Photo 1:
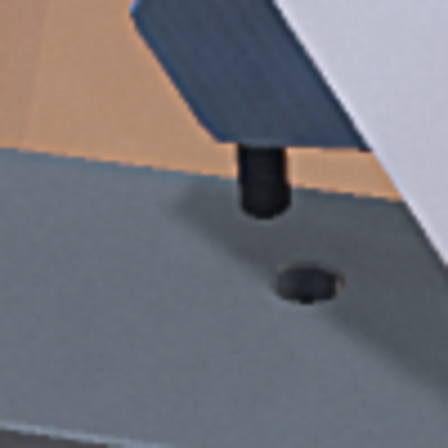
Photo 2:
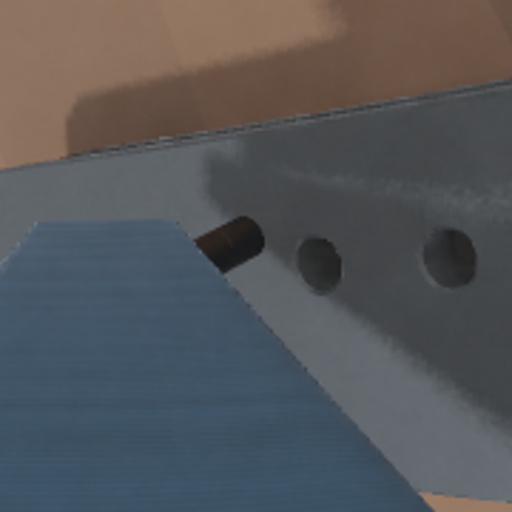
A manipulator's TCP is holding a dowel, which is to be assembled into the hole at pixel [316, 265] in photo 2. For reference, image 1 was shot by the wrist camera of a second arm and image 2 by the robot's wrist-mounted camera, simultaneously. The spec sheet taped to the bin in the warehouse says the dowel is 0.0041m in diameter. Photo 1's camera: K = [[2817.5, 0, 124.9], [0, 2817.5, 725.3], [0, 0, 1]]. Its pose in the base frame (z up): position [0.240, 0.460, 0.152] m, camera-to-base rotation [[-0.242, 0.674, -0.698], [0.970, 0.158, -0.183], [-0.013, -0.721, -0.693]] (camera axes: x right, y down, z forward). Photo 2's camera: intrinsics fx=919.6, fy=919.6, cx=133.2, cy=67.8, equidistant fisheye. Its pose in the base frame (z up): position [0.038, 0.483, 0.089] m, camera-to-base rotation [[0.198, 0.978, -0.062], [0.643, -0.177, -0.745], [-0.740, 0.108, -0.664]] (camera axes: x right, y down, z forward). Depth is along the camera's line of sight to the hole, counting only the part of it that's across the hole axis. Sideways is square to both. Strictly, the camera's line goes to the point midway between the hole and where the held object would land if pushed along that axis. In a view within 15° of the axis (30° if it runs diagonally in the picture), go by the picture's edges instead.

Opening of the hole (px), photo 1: (305, 281)
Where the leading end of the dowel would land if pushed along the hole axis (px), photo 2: (275, 225)
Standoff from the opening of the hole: 0.4 cm

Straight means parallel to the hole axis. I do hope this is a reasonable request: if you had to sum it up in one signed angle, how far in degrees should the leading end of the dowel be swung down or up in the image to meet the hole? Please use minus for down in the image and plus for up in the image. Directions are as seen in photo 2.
-6°

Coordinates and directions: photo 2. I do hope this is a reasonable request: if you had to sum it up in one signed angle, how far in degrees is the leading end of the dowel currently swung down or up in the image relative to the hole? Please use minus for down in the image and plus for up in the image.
+6°
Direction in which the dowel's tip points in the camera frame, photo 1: [0.11, 0.64, 0.76]
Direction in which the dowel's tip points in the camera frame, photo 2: [0.75, -0.24, 0.62]
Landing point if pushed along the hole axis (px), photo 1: (265, 245)

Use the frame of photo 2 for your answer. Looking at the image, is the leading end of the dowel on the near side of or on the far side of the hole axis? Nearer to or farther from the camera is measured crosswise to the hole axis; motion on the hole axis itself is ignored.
Far side

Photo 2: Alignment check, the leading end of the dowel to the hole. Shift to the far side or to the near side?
Near side
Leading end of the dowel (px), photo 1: (266, 205)

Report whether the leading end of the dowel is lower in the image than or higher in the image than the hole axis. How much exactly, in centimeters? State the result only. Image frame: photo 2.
Higher, 0.5 cm
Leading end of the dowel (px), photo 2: (250, 235)

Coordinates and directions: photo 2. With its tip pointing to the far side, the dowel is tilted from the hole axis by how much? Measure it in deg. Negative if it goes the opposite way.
-5

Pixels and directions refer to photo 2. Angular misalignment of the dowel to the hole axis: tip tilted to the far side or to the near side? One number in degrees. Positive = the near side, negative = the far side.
+5

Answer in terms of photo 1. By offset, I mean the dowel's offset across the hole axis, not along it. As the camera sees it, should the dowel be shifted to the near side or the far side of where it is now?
the near side
